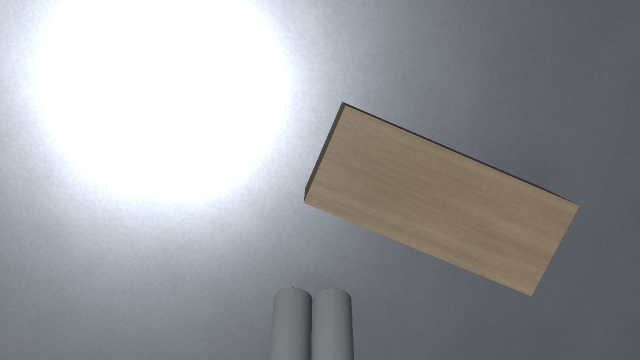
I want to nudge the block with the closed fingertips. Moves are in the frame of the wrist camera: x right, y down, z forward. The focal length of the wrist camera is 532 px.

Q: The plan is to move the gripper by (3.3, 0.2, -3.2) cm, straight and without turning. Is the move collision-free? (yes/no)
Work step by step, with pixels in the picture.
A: Path of the gripper's tip: (312, 303) to (491, 355)
Height above the table: 0.6 cm to 3.8 cm
Nothing is in the way.
Answer: yes

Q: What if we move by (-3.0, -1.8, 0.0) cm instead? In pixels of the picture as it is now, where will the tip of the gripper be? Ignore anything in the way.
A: (189, 230)

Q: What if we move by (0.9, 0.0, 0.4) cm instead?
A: (350, 297)
